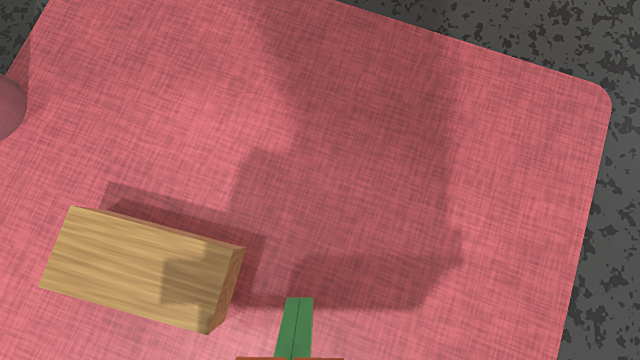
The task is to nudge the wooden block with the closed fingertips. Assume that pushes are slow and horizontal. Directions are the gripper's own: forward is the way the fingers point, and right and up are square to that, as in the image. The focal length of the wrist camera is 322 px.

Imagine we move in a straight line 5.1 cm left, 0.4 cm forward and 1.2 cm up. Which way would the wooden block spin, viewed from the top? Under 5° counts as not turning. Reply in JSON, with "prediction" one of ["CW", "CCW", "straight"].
{"prediction": "straight"}
